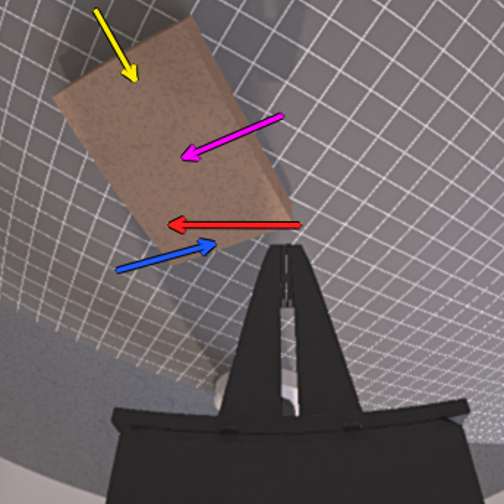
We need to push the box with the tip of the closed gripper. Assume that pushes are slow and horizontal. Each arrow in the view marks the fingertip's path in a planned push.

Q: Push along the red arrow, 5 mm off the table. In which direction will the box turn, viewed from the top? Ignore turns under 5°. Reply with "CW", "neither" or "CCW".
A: CW

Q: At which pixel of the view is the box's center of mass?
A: (177, 153)

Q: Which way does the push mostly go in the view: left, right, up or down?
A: left

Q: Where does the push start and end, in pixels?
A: From (298, 225) to (171, 224)
